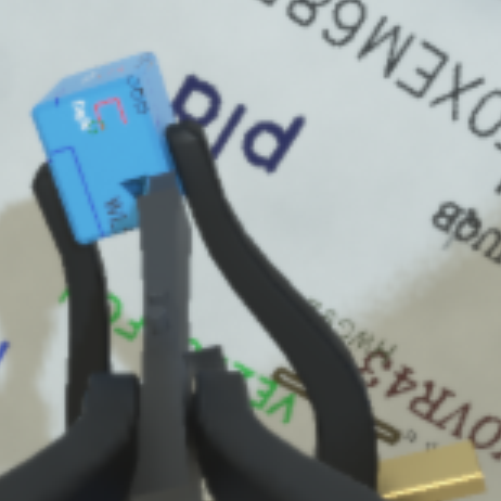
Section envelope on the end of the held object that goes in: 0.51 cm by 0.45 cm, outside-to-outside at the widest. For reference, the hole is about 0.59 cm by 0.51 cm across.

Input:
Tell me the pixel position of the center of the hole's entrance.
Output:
[135, 187]

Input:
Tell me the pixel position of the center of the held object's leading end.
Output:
[164, 180]

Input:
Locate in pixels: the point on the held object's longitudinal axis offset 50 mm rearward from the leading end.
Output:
[167, 352]

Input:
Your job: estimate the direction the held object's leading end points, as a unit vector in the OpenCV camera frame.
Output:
[-0.02, -0.65, 0.76]

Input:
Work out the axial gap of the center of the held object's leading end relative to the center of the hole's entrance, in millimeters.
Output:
10.7 mm

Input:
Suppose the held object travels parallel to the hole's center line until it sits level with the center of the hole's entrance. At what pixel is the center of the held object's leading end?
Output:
[169, 165]

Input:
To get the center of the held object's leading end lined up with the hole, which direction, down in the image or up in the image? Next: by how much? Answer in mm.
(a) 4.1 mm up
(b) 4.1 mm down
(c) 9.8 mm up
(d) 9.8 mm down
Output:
b

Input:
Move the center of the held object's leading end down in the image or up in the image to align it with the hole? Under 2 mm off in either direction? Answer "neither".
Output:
down

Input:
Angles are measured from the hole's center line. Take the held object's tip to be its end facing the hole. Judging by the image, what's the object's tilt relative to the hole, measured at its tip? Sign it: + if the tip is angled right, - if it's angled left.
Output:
-5°

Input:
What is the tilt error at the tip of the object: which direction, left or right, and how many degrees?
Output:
Left, 5°

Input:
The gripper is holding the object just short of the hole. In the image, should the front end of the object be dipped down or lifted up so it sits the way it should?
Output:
down

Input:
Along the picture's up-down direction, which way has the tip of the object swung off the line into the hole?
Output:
Upward

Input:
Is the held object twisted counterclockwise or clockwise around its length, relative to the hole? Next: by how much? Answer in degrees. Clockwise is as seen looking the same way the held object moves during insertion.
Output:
Unclear from this view: probably between 27° clockwise and 1° counterclockwise. A closer look or another angle would help.
